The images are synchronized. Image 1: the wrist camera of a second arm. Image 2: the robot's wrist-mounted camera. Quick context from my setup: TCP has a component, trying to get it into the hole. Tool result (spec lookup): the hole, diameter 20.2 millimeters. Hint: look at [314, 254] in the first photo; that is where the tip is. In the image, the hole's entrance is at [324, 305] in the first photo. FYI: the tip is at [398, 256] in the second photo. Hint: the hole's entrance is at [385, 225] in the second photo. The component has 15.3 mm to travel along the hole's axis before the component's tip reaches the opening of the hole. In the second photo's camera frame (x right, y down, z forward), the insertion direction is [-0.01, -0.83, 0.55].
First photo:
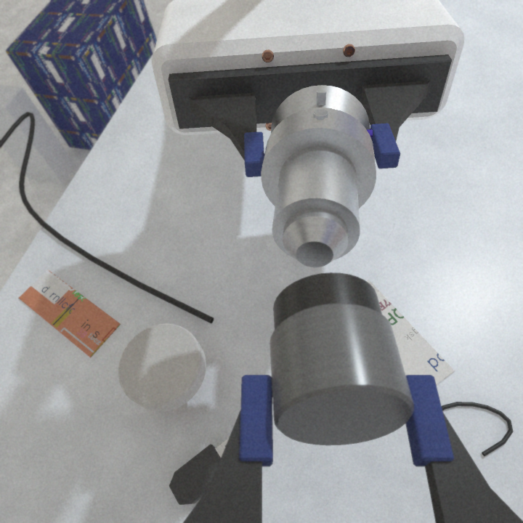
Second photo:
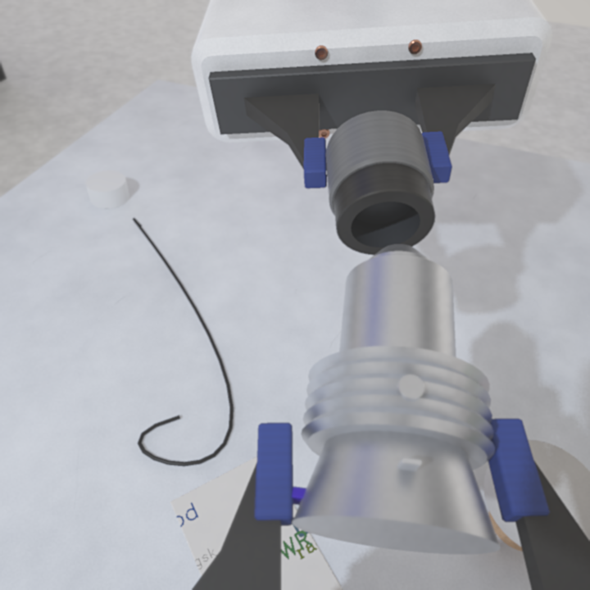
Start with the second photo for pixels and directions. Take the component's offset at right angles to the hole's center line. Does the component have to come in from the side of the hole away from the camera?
No

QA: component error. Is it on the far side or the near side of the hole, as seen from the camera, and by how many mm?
Near side, 4.3 mm

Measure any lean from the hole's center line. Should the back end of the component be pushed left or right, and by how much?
Right, 8°

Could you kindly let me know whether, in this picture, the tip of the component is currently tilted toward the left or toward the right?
The tip is tilted toward the right.

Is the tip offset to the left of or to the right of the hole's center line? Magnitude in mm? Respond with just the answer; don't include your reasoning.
right, 2.4 mm

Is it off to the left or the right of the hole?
right

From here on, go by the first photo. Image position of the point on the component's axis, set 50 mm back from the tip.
[318, 159]

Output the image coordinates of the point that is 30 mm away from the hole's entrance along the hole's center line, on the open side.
[312, 232]

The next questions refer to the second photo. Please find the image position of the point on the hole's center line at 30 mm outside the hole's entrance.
[398, 312]

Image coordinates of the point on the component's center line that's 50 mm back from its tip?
[394, 441]

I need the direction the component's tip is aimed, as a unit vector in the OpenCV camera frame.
[0.13, -0.84, 0.53]

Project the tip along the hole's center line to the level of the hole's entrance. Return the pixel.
[391, 214]

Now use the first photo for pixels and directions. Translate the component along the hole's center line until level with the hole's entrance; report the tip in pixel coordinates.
[321, 295]
